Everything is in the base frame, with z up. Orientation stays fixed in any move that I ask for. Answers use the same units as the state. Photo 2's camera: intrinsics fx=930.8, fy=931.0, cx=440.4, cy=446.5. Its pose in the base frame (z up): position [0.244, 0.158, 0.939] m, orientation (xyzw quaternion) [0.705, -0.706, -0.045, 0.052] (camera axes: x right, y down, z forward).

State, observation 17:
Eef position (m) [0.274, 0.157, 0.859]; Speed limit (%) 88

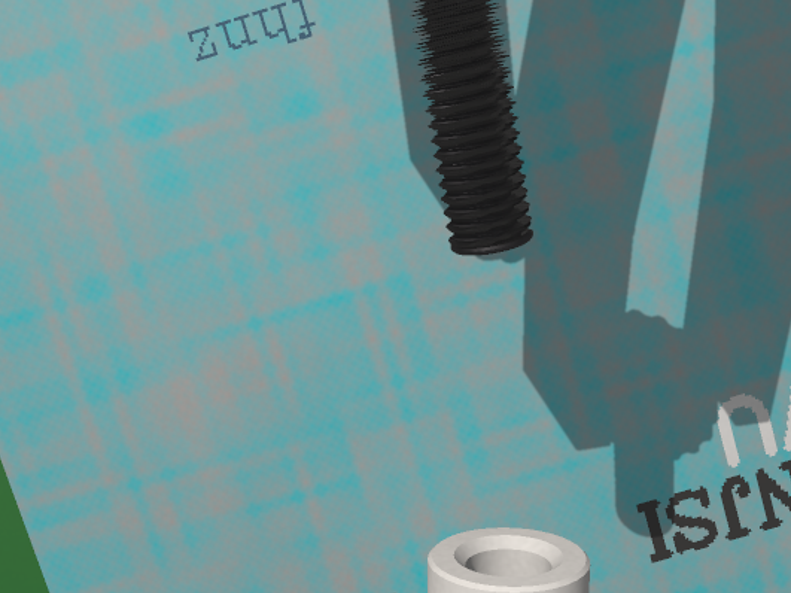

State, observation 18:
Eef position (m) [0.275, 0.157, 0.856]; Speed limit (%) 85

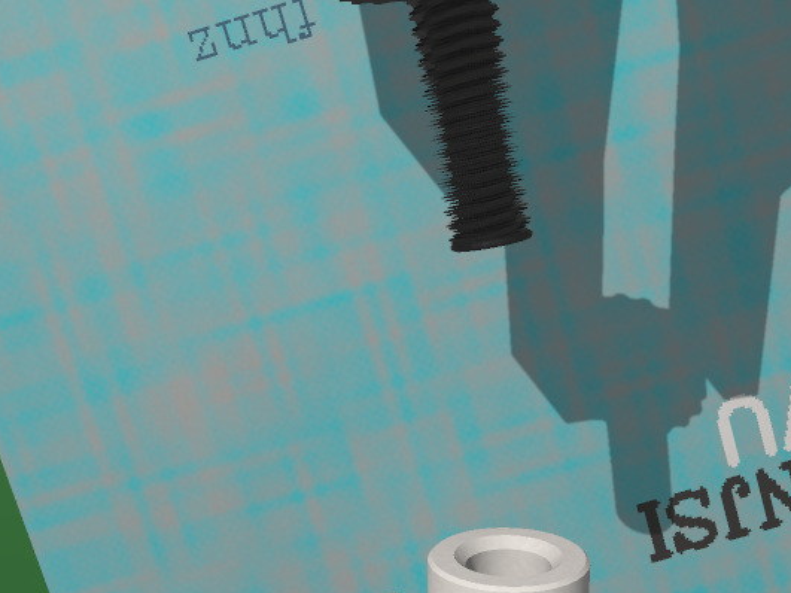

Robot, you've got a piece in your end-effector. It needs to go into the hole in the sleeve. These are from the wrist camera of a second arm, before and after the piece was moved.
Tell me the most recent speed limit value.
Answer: 85%
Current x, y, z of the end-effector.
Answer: [0.275, 0.157, 0.856]
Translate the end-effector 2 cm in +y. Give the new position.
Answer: [0.275, 0.177, 0.856]
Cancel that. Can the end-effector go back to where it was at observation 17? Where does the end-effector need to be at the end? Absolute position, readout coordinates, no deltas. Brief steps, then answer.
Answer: Now at [0.275, 0.157, 0.856]
Move by [-0.001, 0.000, 0.003]
x: 0.275 - 0.001 = 0.274
y: 0.157 + 0.000 = 0.157
z: 0.856 + 0.003 = 0.859
So: [0.274, 0.157, 0.859]
